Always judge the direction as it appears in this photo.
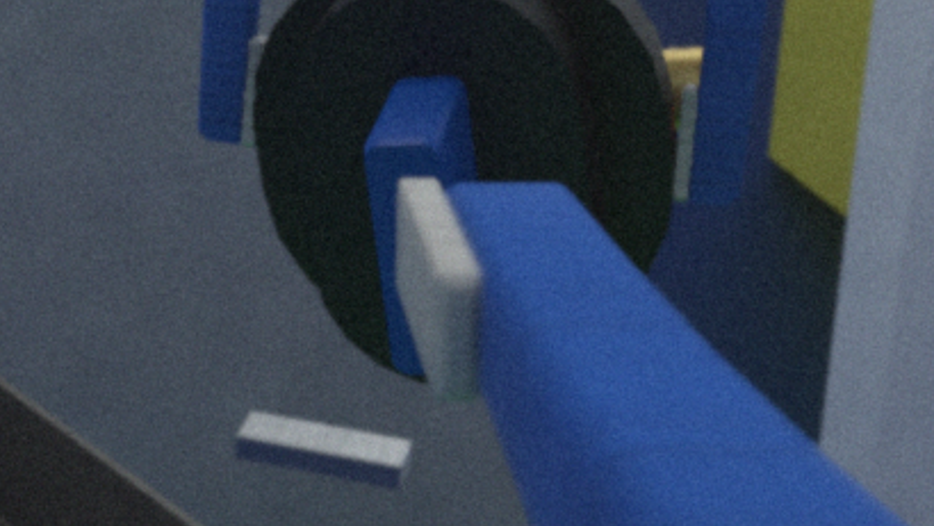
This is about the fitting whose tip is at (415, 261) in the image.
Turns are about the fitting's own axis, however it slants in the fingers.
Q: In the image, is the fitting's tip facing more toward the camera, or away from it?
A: Toward
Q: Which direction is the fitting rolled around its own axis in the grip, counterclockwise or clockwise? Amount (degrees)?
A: 10 deg counterclockwise
